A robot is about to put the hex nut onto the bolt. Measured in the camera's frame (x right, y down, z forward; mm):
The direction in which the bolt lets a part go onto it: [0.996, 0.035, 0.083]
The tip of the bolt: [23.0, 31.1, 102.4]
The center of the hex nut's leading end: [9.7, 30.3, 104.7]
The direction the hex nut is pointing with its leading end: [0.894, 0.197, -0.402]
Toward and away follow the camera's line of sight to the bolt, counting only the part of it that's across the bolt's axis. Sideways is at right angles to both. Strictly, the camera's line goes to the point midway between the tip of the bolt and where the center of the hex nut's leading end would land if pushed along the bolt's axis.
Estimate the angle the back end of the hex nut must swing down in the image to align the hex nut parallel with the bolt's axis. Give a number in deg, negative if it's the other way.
17
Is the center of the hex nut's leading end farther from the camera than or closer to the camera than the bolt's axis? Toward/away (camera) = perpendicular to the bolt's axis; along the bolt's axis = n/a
farther
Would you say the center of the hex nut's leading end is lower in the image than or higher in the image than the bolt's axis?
higher
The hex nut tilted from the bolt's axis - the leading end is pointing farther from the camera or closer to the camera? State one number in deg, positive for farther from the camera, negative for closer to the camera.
-25
